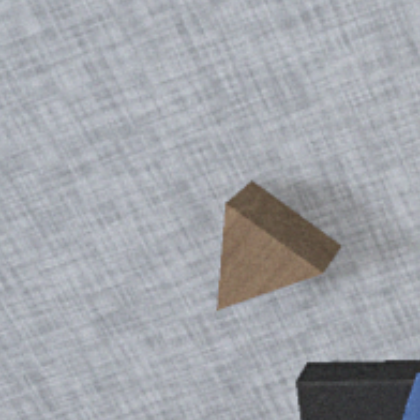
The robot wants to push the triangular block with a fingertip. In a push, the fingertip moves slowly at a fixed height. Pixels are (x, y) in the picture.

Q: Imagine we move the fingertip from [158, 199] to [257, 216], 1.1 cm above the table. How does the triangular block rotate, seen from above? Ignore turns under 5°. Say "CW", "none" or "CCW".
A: CW
